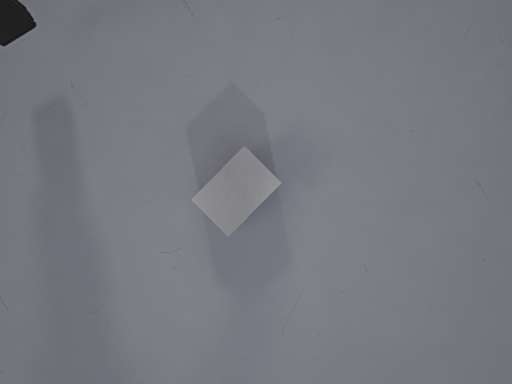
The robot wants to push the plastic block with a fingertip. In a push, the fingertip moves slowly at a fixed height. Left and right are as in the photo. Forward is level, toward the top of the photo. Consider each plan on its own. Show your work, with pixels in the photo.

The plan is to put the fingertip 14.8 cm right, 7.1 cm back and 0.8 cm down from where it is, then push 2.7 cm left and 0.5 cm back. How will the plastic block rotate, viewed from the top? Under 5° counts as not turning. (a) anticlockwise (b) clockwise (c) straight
Center of mass: (237, 191)
Path: (320, 176) to (265, 186)
The line of the push goes through the center of mass.
That leaves almost no lever to turn it.
Answer: c

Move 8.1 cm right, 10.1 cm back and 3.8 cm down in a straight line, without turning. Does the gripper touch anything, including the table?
Path of the gripper's tip: (14, 27) to (196, 231)
Height above the table: 2.5 cm to -1.4 cm
After 8.8 cm, a finger hits the table at (156, 161).
Answer: Yes.
